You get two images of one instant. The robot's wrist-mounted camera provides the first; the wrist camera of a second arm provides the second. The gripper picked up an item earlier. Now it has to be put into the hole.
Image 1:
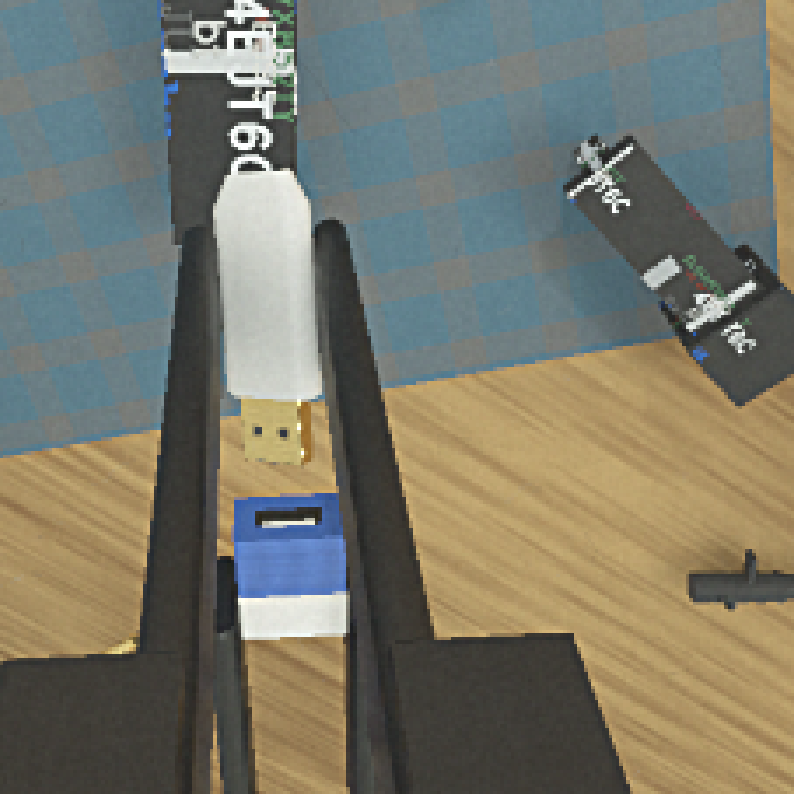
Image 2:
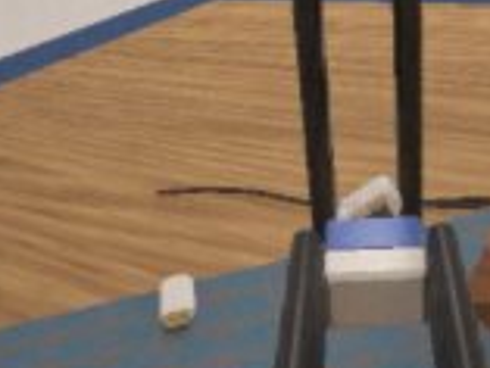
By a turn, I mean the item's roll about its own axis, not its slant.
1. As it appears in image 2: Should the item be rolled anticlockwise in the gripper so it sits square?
no

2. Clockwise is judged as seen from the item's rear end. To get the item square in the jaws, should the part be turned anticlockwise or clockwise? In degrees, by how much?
anticlockwise, 31°
